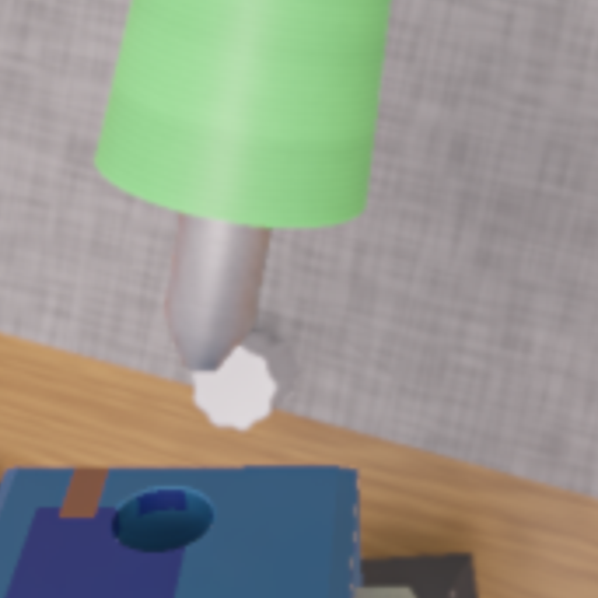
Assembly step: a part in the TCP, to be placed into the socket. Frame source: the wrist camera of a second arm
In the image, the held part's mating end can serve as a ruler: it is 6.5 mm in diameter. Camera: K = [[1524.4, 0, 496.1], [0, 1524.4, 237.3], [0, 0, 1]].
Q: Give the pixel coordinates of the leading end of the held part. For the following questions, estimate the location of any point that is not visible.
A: x=200, y=364
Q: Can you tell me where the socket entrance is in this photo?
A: x=162, y=517
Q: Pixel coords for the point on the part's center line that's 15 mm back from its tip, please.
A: x=235, y=168
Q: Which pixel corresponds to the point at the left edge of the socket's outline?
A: x=111, y=524
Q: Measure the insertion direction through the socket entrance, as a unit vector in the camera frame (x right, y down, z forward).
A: [-0.03, 0.88, 0.48]
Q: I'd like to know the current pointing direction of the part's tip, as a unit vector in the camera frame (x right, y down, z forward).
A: [-0.22, 0.93, 0.29]
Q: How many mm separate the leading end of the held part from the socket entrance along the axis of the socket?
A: 12 mm
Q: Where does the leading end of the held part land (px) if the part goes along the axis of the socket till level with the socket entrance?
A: x=211, y=494
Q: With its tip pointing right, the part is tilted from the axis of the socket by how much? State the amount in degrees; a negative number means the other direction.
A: -13
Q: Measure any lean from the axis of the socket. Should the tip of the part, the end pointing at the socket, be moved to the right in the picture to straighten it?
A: Yes
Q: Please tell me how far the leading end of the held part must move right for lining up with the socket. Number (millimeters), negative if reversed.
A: -4
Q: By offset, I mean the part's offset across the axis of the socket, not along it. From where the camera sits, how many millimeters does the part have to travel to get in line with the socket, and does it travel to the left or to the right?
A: 4 mm, to the left
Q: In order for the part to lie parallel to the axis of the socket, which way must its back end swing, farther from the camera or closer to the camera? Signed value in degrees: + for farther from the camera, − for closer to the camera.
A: -8
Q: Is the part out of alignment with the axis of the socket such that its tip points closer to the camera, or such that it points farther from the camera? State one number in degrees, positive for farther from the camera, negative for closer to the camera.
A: -8
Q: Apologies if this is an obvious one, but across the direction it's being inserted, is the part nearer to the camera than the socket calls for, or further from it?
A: further
